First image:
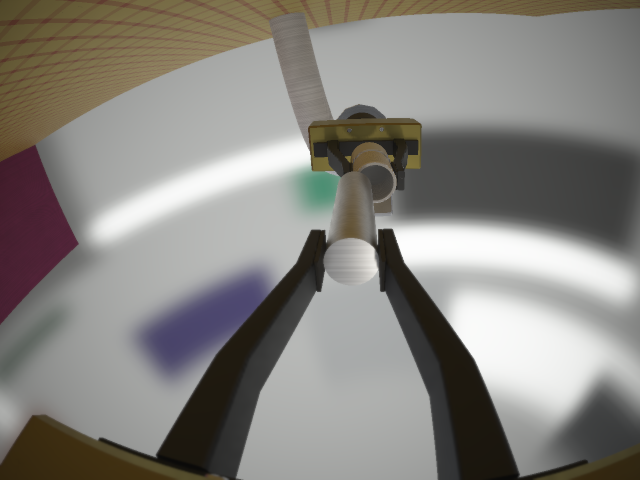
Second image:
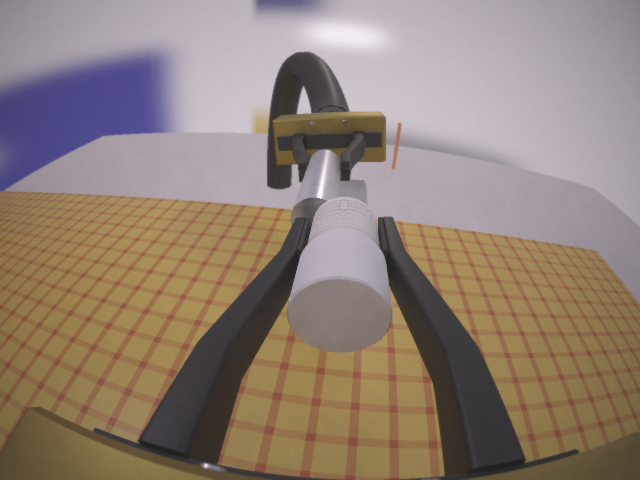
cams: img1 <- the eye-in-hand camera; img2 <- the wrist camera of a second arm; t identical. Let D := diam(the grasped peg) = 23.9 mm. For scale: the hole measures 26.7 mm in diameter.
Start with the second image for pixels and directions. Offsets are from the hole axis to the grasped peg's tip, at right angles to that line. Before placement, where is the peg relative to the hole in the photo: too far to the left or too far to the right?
It's too far to the left.

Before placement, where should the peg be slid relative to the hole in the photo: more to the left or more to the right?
It should be slid more to the right.
